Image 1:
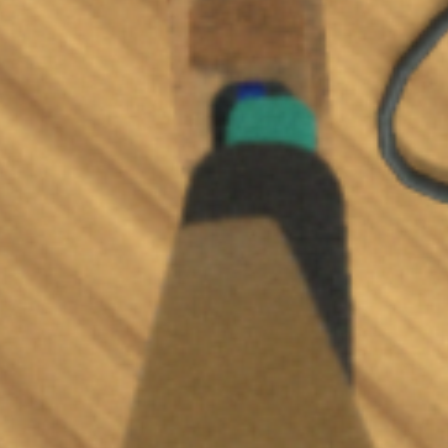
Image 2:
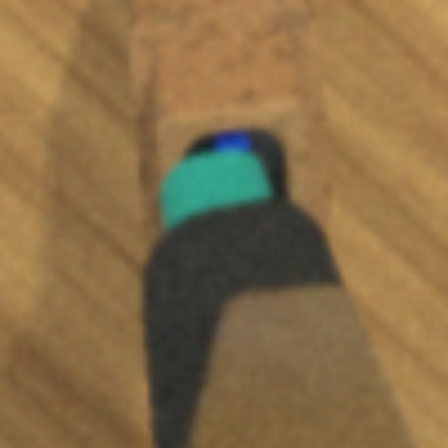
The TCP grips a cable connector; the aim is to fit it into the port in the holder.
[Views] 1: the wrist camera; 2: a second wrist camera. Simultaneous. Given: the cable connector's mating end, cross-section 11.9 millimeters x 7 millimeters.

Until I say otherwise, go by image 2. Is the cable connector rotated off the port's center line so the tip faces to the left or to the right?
left
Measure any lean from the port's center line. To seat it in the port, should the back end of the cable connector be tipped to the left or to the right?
left
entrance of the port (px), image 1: (256, 152)
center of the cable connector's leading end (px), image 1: (276, 167)
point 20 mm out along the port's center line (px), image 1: (271, 347)
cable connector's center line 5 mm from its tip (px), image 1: (272, 211)
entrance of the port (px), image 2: (238, 216)
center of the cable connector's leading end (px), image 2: (216, 239)
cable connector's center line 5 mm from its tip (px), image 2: (229, 290)
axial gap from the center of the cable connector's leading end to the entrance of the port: 2.0 mm
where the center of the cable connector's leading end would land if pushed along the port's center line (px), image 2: (215, 219)
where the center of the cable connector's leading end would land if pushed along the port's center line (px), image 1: (274, 150)
